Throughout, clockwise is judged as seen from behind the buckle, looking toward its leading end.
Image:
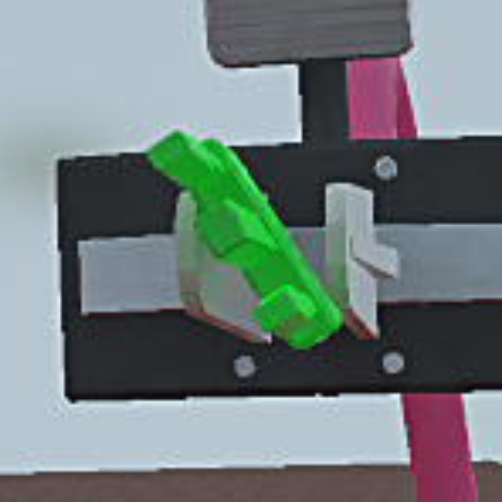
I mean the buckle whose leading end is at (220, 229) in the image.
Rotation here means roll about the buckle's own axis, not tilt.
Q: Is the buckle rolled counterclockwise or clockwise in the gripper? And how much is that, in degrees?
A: 31° clockwise

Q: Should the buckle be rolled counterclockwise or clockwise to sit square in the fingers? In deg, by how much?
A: 31° counterclockwise
